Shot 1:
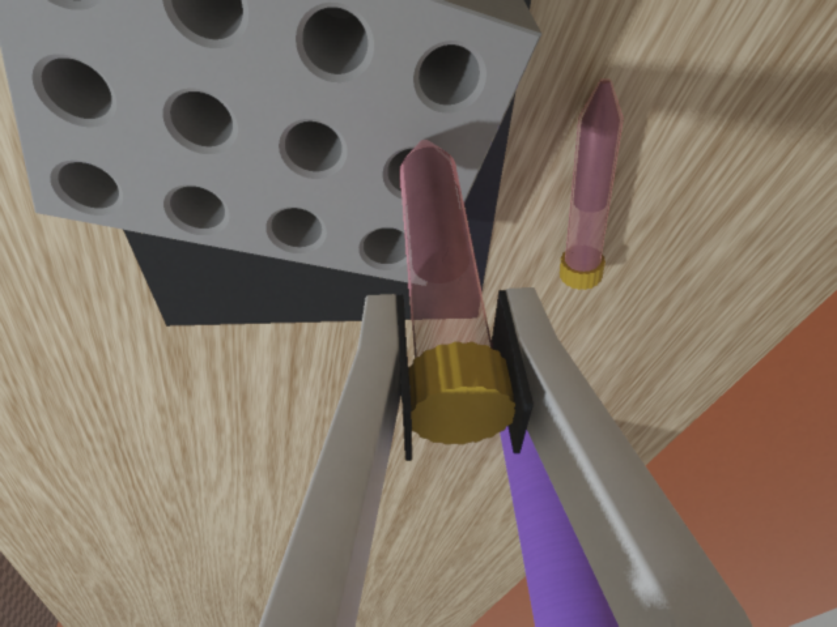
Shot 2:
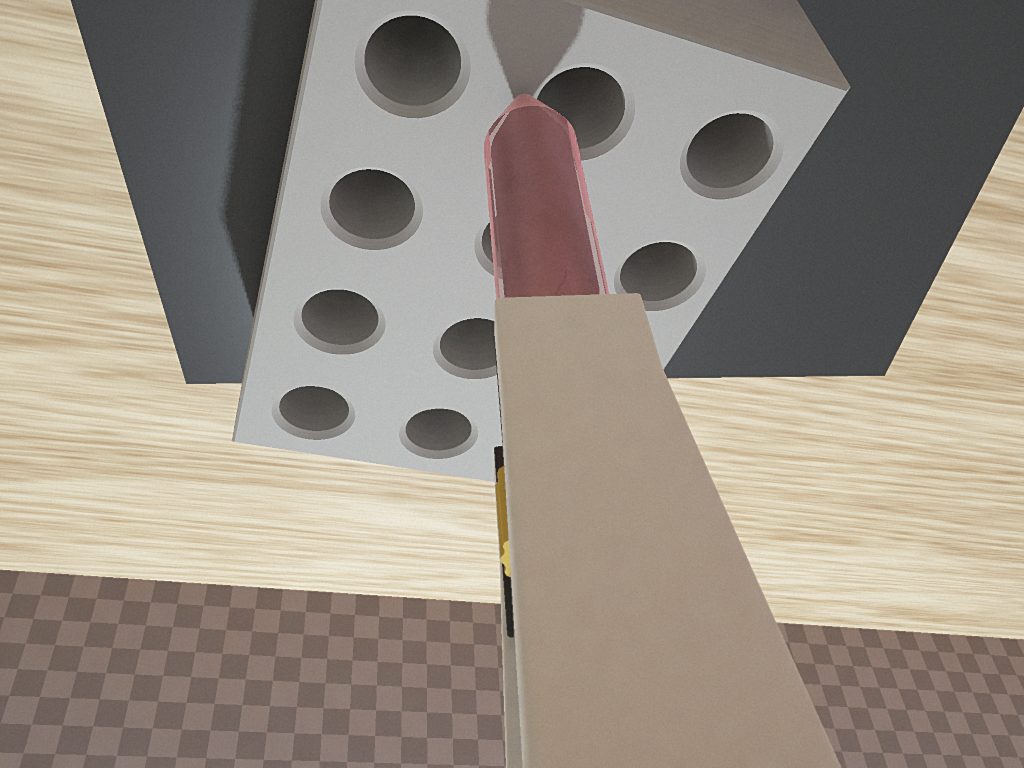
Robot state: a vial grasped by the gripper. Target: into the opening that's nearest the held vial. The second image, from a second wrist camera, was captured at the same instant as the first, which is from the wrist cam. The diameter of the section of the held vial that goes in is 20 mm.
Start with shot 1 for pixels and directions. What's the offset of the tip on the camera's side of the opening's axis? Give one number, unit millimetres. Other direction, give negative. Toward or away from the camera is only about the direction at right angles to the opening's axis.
13.0
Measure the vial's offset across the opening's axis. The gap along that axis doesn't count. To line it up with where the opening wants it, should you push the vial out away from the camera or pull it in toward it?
Push out
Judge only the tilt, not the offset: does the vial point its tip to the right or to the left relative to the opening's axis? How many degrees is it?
0°
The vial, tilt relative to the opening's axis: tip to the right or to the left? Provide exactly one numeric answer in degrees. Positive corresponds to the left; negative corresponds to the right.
0
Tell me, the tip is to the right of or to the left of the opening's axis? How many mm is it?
Right, 5.2 mm
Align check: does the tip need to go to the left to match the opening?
Yes
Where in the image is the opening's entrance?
[414, 174]
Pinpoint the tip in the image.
[424, 145]
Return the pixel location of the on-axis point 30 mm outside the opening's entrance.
[419, 222]
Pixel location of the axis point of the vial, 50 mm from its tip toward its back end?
[436, 229]
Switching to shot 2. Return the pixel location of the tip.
[523, 103]
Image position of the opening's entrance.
[580, 114]
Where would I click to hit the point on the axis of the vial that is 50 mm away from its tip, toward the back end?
[544, 242]
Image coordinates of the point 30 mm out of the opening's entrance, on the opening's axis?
[597, 190]
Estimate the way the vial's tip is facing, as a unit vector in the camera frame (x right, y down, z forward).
[-0.07, -0.73, 0.68]
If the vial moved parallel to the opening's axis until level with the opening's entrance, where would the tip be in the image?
[523, 100]
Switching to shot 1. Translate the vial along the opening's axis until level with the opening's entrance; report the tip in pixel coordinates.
[424, 143]
